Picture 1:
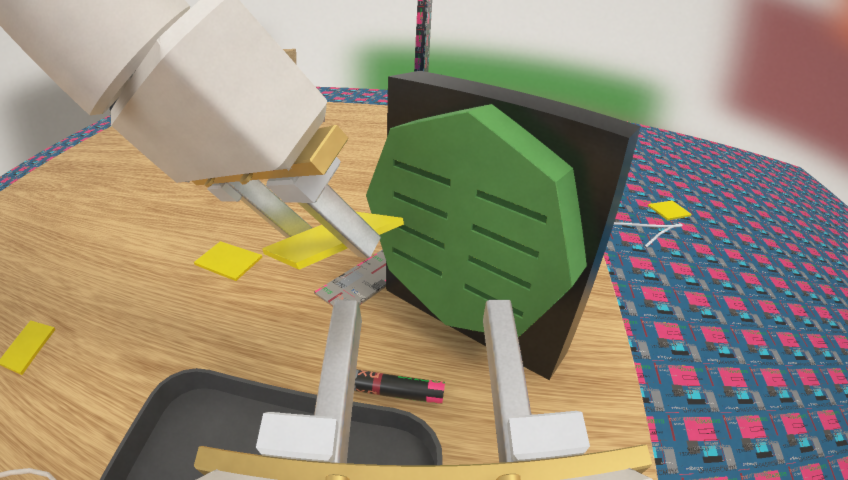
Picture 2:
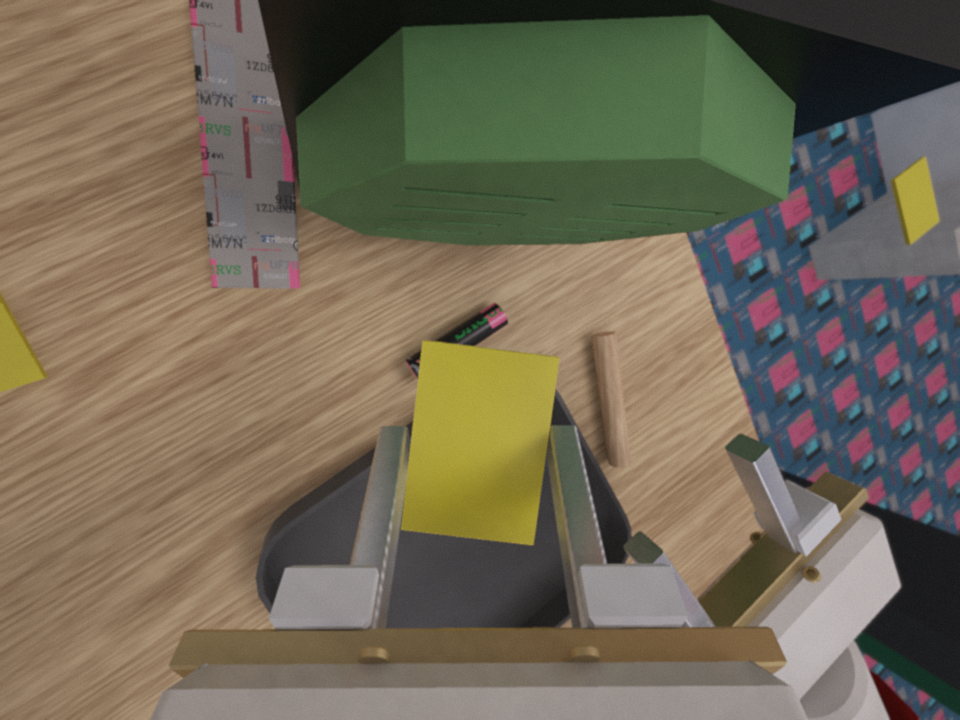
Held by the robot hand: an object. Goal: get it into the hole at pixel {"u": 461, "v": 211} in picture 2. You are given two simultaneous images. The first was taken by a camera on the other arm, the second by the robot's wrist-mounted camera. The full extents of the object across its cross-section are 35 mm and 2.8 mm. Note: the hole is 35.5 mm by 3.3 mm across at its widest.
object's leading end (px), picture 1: [378, 217]
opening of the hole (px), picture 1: [418, 204]
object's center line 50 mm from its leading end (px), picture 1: [278, 258]
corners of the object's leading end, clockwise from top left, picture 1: [356, 211], [402, 217], [404, 224], [357, 216]
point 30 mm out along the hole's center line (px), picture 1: [379, 227]
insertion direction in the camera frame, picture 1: [0.62, -0.41, 0.68]
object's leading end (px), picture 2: [491, 348]
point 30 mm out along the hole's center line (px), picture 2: [462, 325]
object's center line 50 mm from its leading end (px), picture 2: [467, 534]
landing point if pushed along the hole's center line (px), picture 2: [491, 205]
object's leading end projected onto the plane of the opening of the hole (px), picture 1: [427, 191]
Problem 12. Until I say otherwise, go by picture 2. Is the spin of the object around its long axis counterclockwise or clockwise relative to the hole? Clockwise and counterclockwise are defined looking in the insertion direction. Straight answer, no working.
counterclockwise
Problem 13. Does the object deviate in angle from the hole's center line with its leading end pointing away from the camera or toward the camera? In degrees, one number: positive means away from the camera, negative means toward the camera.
3
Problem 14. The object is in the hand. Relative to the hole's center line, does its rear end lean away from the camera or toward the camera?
toward
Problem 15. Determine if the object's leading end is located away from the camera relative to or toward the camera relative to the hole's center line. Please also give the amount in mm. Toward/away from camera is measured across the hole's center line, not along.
toward, 7.5 mm
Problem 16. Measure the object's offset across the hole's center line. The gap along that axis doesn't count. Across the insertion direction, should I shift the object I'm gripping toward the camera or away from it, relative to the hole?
I should shift it away from the camera.
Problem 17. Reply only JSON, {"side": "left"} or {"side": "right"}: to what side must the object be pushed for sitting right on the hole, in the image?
{"side": "left"}
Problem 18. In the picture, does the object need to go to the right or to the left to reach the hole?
It needs to go to the left.
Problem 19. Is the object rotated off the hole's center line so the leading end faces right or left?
right
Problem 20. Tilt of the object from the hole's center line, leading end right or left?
right
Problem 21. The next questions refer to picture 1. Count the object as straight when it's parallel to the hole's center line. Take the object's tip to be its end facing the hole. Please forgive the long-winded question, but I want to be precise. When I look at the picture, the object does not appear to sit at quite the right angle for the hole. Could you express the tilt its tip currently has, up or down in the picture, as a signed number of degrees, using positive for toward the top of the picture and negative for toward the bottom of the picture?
-6°
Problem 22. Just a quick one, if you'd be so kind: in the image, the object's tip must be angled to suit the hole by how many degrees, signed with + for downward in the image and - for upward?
-6°
